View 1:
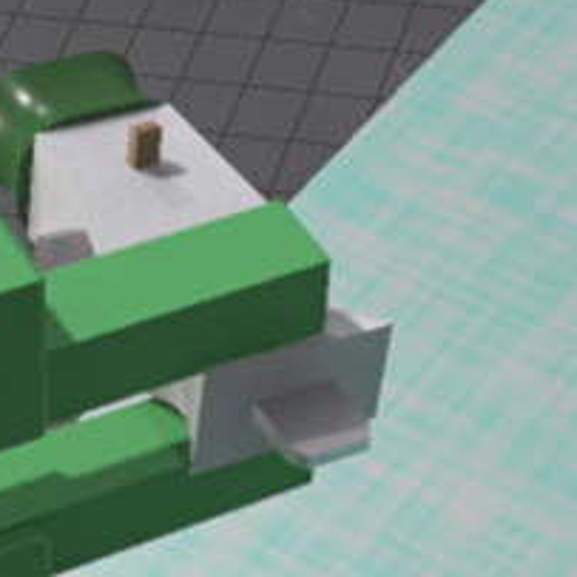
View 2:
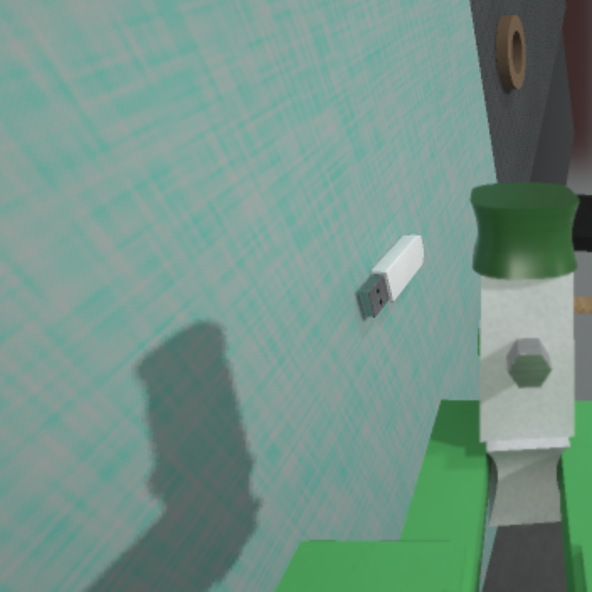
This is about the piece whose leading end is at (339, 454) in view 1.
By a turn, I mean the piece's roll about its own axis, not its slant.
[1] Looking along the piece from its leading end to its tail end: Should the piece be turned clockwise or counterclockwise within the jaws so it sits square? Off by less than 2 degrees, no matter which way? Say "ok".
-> counterclockwise
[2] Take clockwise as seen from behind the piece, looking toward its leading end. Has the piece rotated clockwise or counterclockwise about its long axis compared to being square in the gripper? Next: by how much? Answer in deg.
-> counterclockwise, 5 degrees
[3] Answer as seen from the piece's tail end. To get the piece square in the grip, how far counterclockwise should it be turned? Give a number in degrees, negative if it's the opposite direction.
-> -5
